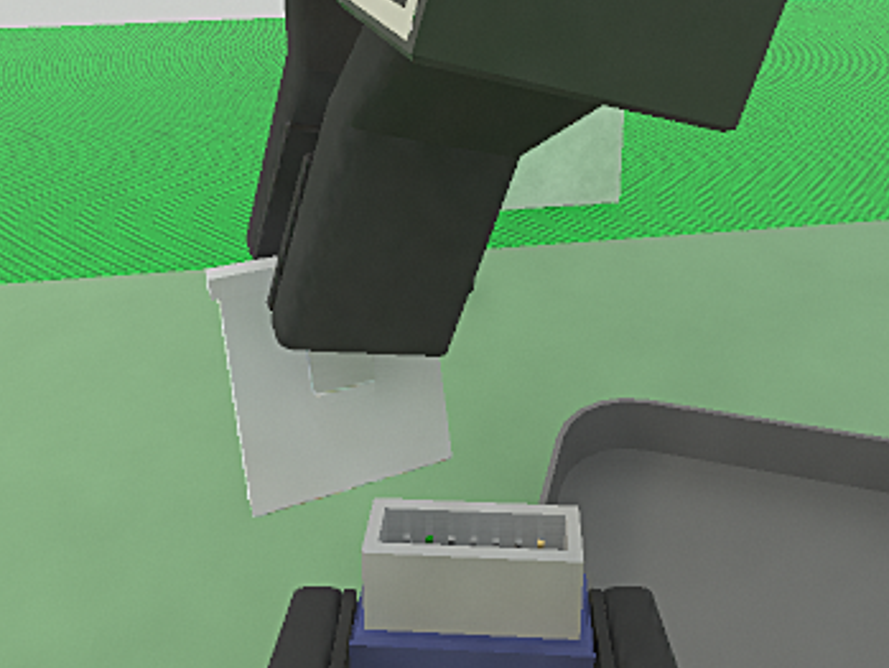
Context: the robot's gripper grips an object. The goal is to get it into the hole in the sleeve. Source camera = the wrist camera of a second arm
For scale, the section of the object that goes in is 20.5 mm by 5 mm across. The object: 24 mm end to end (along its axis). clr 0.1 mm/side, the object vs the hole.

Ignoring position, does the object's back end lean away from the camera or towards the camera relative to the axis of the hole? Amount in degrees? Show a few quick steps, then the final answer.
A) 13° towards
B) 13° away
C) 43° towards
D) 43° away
If it were straight, the object would be seen about 51° from end-on
It's seen about 64° from end-on
Its back end leans 64 - 51 = 13° away from the camera, so its leading end points towards the camera
Answer: B

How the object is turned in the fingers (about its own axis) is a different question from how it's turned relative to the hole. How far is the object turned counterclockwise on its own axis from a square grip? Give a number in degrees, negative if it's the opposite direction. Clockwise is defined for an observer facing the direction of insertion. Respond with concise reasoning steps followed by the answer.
Across its leading end, its midline runs from [250, 508] to [444, 450]
Square in the fingers, that would run from [250, 508] to [444, 450]
So it's rolled about 0°
Answer: 0

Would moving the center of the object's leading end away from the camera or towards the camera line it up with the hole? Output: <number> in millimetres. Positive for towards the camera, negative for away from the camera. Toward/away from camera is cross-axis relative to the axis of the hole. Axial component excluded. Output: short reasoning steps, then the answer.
Leading end at [352, 478], hole at [473, 528]
Gap along the axis ≈ 9.6 mm
Pushed straight in, it lands at [355, 553]
Its miss has a component of 17.7 px towards the camera
Scale that way ≈ 6.92 px/mm
Offset = 17.7 / 6.92 = 2.6 mm
Answer: -2.6

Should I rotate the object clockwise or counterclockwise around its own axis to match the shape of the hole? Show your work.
Across its leading end, its midline runs from [250, 508] to [444, 450]
Matched to the hole, that would run from [256, 486] to [449, 469]
So it's rolled about 25° counterclockwise
Answer: clockwise

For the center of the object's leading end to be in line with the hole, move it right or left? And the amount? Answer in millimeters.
12.9 mm right

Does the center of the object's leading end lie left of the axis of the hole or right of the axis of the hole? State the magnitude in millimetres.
12.9 mm left

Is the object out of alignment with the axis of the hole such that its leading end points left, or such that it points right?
right
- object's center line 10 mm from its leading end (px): [338, 385]
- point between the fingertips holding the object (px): [339, 291]
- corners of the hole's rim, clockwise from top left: [385, 507], [565, 515], [568, 550], [377, 542]
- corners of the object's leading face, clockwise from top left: [248, 497], [437, 442], [452, 460], [253, 520]
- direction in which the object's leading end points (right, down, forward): [0.12, 0.99, 0.09]
